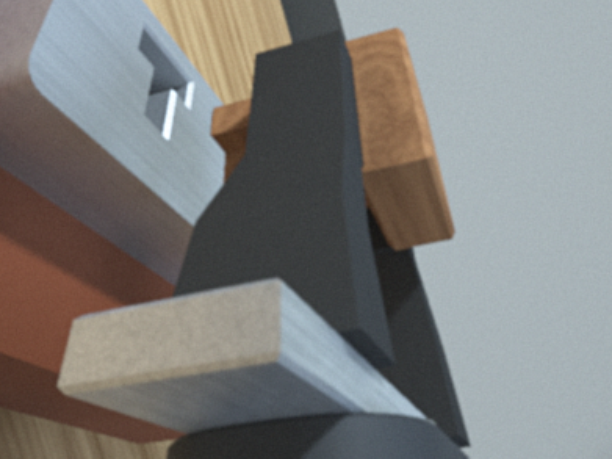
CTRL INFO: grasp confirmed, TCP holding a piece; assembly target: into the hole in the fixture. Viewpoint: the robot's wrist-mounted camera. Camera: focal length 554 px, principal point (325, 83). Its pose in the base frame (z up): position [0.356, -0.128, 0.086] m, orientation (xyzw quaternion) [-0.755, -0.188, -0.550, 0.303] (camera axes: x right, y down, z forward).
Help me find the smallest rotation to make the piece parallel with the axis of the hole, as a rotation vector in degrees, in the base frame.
[1, -2, 0]

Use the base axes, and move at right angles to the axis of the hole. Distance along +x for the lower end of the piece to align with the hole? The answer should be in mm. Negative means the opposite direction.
-2

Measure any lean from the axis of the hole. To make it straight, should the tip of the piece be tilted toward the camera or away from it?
The tip should be tilted 2° away from the camera.

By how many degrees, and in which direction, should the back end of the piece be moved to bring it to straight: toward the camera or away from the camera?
2°, toward the camera

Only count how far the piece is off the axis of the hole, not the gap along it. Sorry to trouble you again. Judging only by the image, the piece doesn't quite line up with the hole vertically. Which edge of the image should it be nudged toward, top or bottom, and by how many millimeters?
Top, 24 mm

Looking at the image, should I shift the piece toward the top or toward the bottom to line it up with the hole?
Shift it toward the top of the image.

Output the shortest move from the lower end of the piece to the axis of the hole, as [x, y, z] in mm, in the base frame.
[-2.4, 30.5, 0.0]

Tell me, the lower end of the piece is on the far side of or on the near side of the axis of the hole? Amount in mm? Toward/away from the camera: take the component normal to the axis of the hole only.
Near side, 18 mm

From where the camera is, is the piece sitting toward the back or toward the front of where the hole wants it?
front

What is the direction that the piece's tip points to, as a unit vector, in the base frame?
[-0.03, -0.02, -1.00]

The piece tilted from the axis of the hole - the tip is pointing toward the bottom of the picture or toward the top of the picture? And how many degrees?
0°

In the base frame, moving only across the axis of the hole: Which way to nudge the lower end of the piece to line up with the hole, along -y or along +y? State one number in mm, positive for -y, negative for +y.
-31

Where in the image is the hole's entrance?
(164, 88)

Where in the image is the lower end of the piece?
(230, 179)

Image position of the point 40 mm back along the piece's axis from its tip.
(413, 136)

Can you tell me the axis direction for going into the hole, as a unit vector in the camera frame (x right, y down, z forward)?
[-0.94, 0.25, 0.21]

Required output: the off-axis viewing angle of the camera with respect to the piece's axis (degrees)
68°

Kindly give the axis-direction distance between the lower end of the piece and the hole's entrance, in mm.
20 mm

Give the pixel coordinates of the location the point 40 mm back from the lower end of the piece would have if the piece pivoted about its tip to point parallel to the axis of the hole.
(412, 136)
